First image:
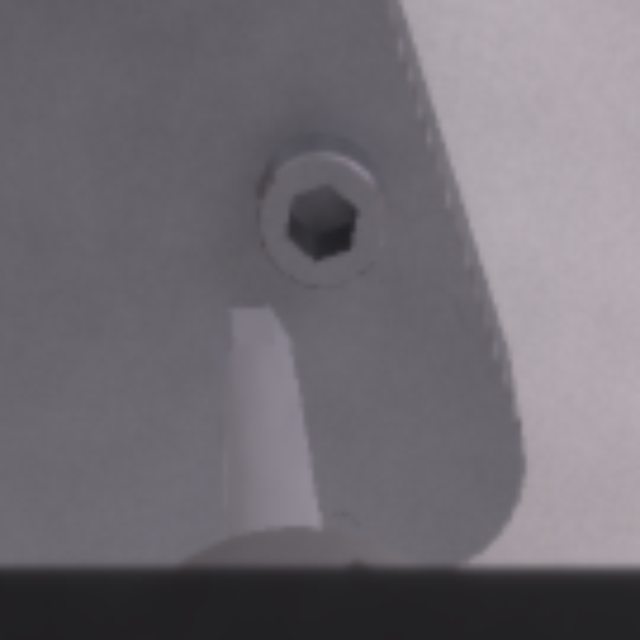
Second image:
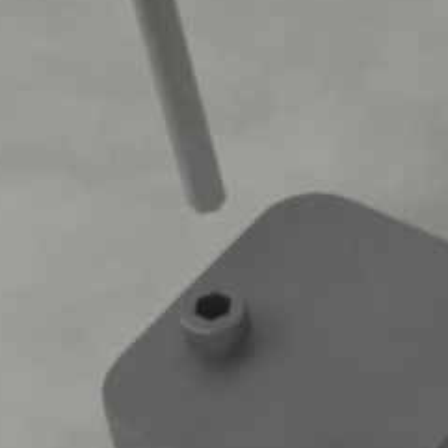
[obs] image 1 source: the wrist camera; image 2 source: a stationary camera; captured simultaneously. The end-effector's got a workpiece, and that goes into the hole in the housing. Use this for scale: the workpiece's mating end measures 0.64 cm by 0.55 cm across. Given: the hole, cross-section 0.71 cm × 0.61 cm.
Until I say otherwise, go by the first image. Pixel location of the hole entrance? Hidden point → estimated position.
[321, 223]
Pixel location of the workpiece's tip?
[251, 340]
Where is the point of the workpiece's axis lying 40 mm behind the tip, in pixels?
[275, 535]
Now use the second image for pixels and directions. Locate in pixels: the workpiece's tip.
[207, 203]
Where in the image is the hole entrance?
[212, 306]
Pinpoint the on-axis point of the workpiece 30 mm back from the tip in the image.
[169, 60]
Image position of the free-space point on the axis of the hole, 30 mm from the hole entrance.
[187, 183]
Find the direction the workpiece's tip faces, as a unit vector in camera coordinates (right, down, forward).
[0.11, 0.75, 0.66]
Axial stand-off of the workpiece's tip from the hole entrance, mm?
29.3 mm
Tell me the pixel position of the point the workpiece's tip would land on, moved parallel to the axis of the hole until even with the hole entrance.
[232, 323]
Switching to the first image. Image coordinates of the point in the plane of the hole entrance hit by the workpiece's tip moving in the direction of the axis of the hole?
[260, 227]
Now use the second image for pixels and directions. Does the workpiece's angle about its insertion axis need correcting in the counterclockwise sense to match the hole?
Yes.
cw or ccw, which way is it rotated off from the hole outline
cw
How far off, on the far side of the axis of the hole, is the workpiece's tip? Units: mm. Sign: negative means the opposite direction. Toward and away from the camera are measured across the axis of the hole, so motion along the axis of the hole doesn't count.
-5.0
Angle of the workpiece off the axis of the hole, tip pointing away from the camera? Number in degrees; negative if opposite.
-3
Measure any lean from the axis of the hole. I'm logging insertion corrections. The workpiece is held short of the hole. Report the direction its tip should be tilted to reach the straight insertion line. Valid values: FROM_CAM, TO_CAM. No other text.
FROM_CAM
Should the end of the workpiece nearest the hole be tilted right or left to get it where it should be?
left
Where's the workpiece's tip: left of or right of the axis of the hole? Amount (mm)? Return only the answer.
right, 2.6 mm
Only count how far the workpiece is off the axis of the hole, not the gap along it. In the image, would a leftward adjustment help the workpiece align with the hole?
Yes
